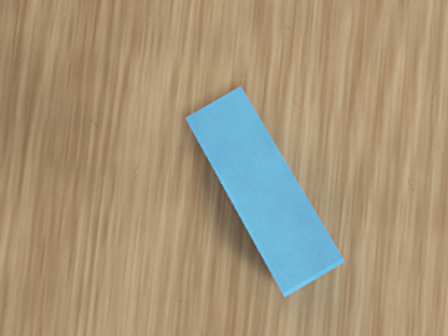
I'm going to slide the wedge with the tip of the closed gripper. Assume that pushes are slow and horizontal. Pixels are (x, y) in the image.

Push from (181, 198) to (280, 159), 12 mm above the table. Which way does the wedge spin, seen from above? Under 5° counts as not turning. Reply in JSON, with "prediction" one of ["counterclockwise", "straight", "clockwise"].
{"prediction": "clockwise"}
